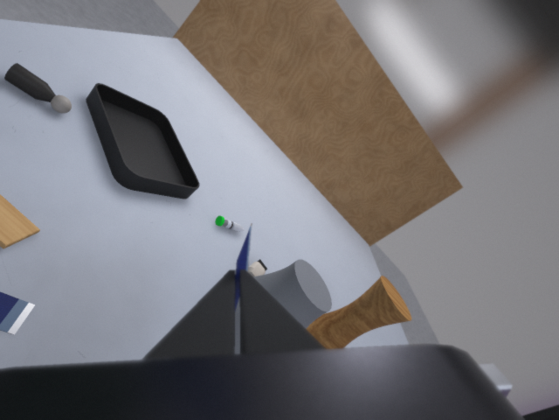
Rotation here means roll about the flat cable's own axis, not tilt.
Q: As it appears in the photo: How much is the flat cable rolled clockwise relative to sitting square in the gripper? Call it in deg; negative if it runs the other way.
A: 4

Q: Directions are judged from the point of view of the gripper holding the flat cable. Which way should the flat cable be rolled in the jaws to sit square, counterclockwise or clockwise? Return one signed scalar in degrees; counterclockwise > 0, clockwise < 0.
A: 4

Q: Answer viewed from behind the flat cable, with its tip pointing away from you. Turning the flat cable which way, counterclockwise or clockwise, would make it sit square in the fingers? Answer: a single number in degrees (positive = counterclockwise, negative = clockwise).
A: 4
